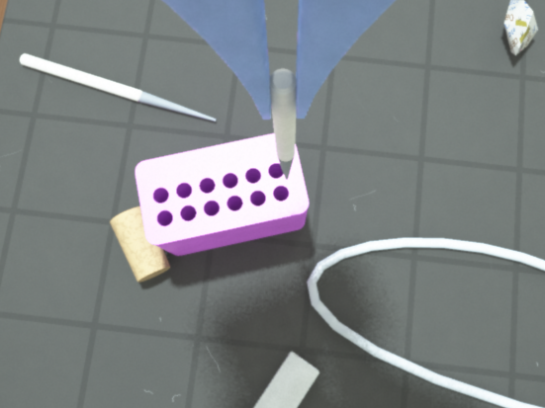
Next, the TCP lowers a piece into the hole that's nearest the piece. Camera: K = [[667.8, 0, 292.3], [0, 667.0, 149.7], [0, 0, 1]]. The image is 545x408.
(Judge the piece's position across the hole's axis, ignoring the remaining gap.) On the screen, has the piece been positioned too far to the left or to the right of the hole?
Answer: It has been positioned too far to the right.

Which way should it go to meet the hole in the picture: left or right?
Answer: Left
